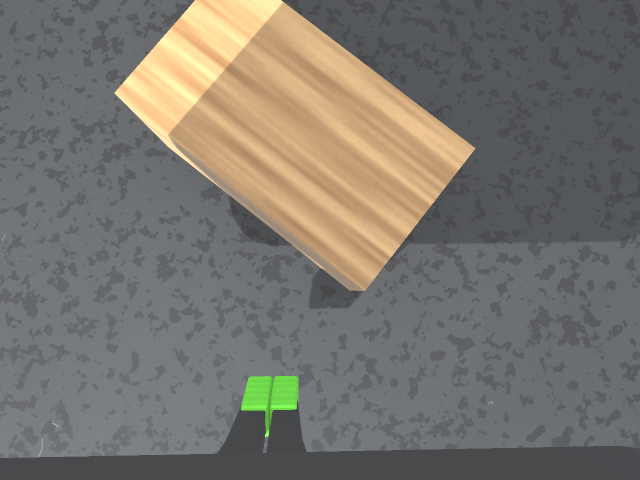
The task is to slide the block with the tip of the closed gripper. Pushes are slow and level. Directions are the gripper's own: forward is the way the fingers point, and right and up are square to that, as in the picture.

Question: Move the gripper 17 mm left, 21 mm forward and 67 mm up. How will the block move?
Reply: It slides, and turns clockwise by about 20° (seen from above).

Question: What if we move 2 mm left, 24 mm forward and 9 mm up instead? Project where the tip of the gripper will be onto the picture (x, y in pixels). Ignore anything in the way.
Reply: (273, 324)
